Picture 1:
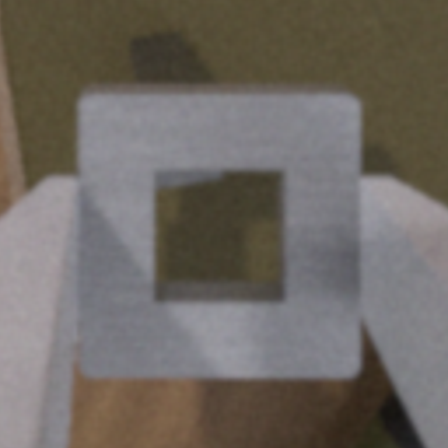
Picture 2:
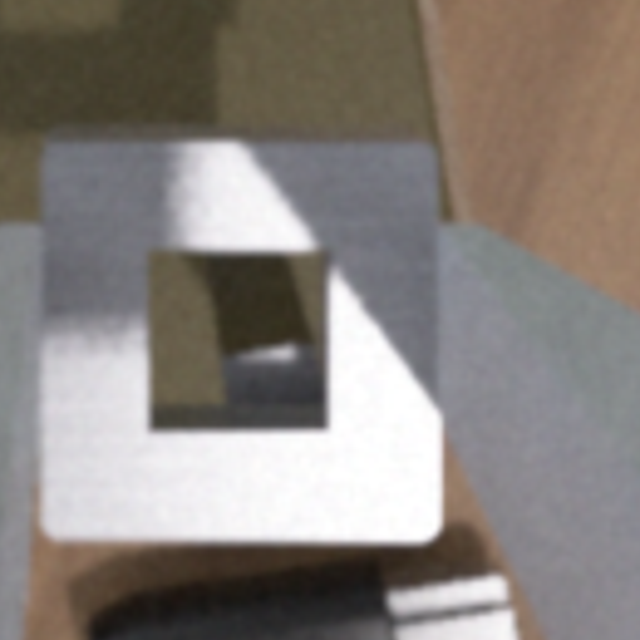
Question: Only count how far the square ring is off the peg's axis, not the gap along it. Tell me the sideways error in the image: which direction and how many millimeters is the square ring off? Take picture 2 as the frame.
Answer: Left, 2.2 mm
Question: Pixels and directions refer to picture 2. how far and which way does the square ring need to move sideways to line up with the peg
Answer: 2.2 mm right
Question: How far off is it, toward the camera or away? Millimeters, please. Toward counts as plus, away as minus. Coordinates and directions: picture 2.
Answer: +8.8 mm
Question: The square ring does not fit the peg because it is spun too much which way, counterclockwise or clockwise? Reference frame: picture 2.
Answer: clockwise
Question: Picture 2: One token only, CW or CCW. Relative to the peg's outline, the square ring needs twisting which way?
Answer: CCW
